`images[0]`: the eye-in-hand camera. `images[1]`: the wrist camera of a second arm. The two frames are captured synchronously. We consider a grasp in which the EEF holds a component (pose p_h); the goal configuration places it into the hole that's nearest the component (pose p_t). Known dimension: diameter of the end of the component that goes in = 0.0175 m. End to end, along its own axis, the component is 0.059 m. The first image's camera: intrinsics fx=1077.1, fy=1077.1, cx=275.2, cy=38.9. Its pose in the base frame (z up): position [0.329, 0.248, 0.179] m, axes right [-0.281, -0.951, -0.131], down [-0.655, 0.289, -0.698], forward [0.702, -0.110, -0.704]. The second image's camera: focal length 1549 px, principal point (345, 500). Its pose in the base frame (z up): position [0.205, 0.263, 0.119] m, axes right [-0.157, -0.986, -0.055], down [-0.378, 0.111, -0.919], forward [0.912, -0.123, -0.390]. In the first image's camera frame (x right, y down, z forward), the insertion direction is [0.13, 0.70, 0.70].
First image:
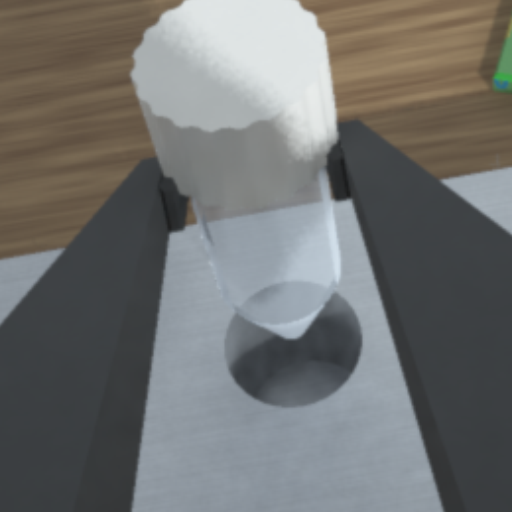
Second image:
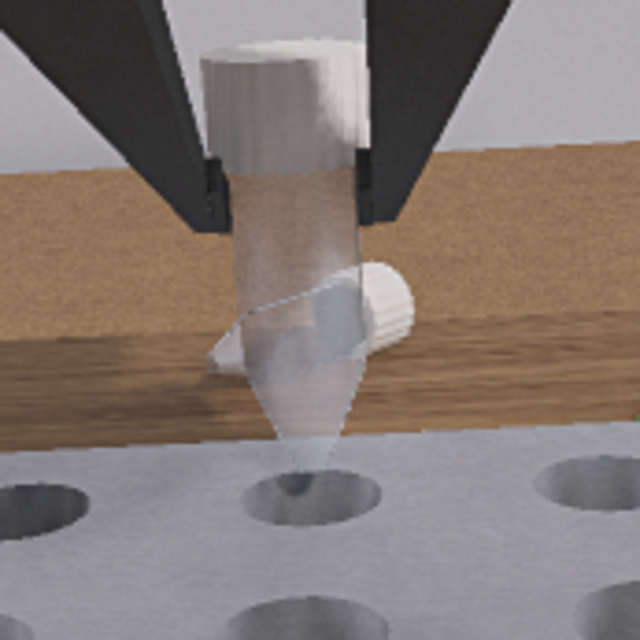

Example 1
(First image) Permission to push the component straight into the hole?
Yes. It's lined up and straight, so slide it straight in.
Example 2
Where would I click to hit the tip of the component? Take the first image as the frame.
(291, 325)
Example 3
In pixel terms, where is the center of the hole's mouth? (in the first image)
(292, 341)
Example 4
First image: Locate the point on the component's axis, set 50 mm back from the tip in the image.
(240, 107)
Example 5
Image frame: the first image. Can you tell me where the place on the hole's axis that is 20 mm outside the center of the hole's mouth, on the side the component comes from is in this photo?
(275, 269)
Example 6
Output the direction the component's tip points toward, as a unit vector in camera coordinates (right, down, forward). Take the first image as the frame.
[0.13, 0.70, 0.71]
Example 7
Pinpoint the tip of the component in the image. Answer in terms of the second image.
(311, 468)
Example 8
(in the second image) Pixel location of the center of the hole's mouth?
(311, 496)
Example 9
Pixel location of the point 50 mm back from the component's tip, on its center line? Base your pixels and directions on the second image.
(287, 119)
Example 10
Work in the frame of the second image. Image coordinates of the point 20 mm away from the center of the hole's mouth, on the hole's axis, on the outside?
(302, 367)
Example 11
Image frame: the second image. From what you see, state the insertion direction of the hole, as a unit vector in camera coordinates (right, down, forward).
[0.06, 0.92, 0.39]
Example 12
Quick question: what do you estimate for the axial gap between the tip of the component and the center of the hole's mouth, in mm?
4.5 mm
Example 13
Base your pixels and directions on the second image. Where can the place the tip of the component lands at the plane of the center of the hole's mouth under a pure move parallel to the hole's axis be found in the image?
(313, 496)
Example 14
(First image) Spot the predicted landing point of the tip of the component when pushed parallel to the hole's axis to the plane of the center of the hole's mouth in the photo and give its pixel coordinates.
(295, 340)
